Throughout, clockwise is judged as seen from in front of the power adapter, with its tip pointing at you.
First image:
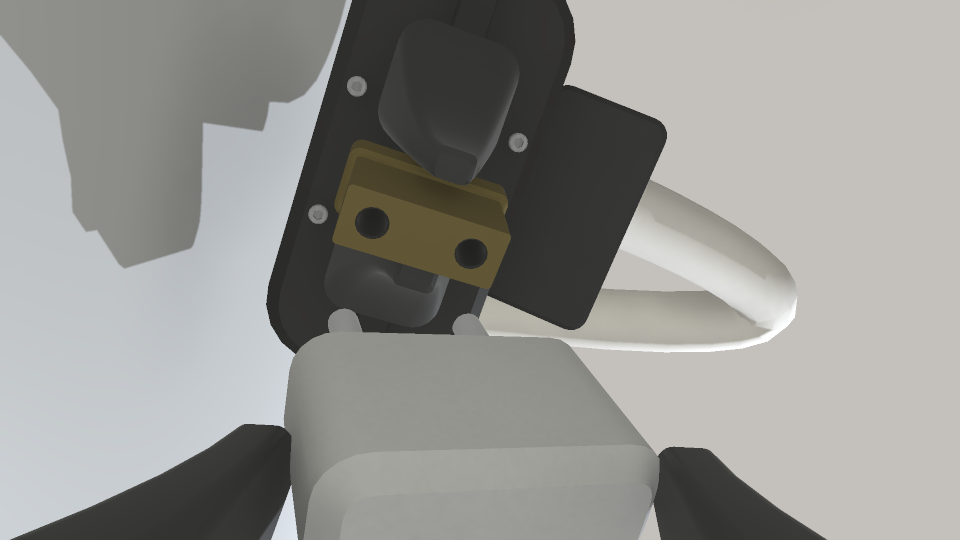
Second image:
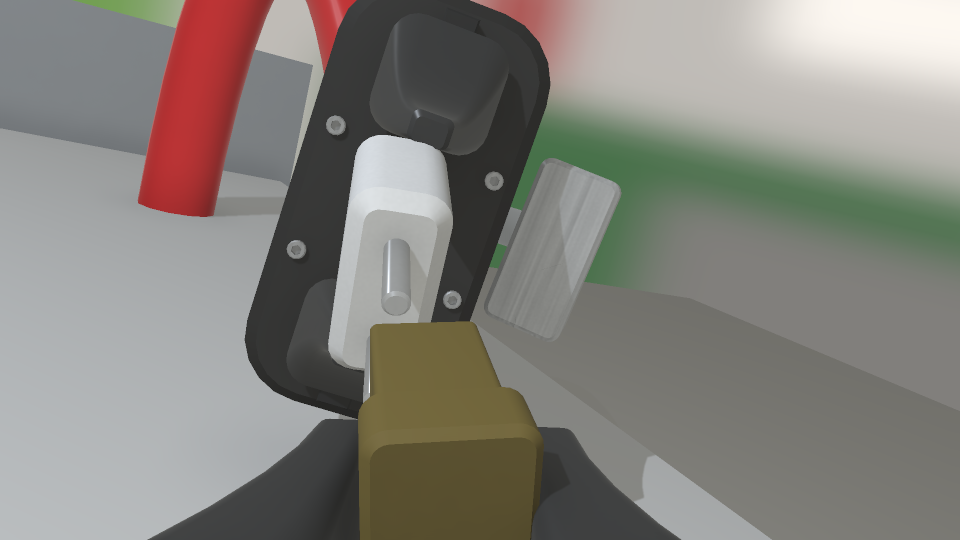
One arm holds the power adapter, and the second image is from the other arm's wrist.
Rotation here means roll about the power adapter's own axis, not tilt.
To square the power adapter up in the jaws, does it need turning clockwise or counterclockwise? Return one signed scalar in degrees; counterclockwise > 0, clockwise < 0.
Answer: -10
